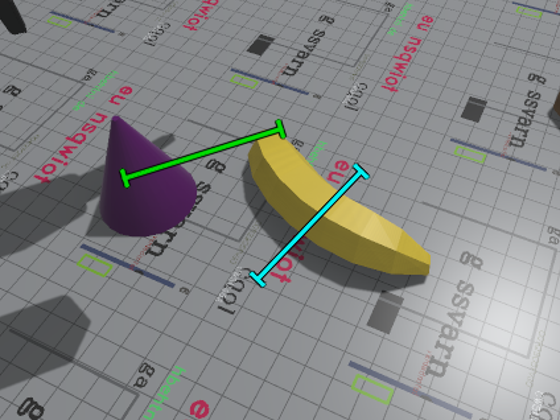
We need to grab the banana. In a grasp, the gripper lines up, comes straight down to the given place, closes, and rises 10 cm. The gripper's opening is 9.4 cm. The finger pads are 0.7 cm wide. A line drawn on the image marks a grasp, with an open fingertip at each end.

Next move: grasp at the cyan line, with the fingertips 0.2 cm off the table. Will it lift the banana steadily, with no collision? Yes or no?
Yes
